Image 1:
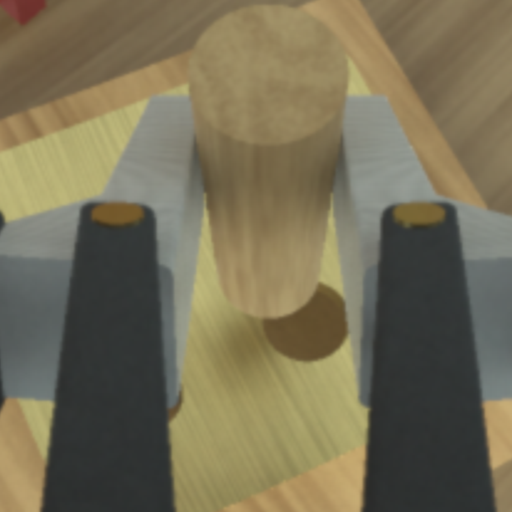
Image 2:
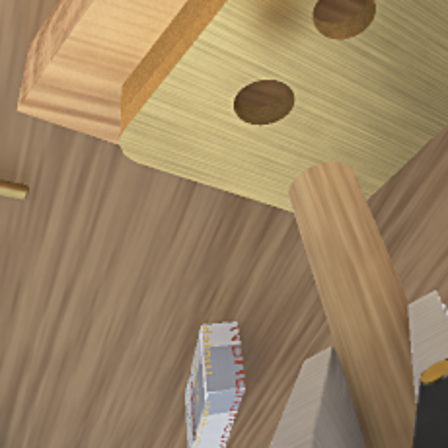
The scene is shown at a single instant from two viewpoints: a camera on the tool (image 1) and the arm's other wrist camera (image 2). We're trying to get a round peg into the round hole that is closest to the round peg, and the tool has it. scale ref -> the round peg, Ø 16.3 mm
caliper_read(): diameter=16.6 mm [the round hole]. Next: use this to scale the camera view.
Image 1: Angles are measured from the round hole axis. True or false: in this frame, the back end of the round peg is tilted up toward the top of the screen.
True

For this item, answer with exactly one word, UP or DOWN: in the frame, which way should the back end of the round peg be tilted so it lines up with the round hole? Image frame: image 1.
DOWN

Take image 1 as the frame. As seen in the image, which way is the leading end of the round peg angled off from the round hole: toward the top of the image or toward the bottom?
bottom

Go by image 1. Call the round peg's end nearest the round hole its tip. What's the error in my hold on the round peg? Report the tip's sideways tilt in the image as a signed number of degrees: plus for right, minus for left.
3°

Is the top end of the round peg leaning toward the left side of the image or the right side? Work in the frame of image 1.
Left side

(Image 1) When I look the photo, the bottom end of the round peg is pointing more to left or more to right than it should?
right

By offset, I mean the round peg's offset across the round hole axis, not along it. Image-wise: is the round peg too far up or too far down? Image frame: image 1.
Too far up

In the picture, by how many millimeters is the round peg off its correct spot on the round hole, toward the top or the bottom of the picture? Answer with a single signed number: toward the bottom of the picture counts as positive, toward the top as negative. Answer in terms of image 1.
-1.7 mm

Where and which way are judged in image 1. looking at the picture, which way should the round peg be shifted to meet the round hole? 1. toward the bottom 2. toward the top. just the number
1

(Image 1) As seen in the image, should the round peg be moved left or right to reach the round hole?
Right

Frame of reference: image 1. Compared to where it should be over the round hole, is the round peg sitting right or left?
left
